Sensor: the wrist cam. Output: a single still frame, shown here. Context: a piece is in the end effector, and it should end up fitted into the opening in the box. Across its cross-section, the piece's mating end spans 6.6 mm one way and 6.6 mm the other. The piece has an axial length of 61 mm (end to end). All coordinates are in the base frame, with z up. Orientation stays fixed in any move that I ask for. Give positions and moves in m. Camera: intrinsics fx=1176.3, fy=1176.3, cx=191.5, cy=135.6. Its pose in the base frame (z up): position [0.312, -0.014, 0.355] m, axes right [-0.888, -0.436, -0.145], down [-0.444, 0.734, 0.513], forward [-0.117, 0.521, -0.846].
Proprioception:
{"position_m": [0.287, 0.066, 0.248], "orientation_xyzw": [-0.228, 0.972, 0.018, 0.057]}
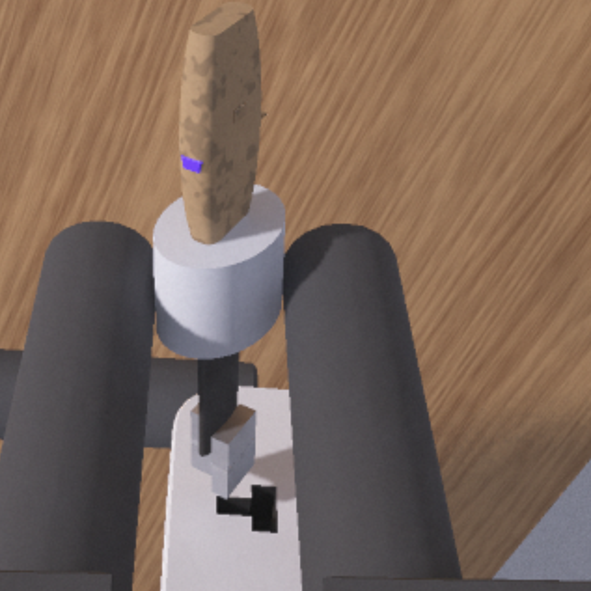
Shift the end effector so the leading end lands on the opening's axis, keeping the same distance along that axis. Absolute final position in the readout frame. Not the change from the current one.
[0.283, 0.064, 0.250]
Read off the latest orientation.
[-0.228, 0.972, 0.018, 0.057]
